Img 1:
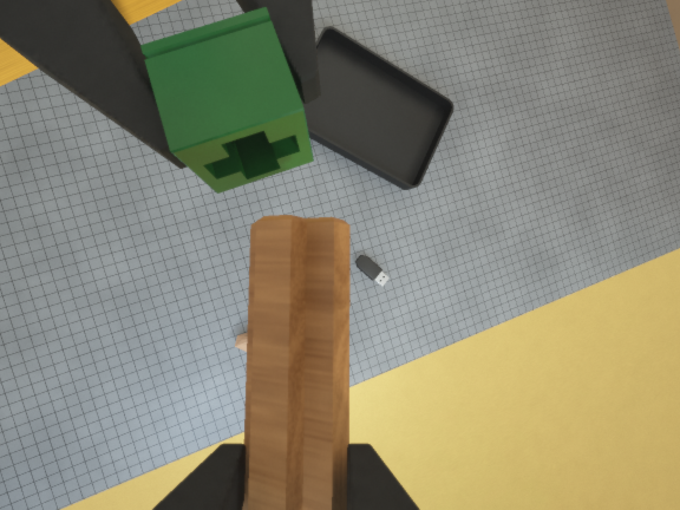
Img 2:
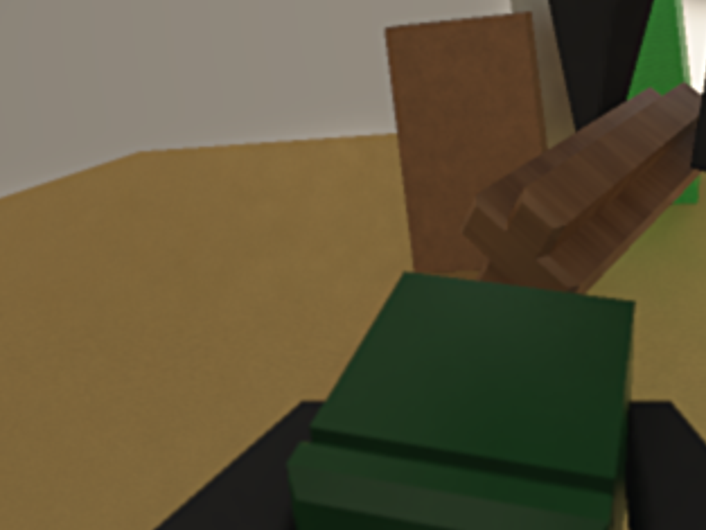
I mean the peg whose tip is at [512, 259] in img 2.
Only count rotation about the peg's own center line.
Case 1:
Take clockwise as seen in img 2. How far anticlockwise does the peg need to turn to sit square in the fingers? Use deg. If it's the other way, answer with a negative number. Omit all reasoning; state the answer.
25
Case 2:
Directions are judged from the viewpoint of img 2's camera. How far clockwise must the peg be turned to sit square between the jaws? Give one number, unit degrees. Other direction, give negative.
-25
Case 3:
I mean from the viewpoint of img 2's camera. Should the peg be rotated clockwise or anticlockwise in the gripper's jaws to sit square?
anticlockwise
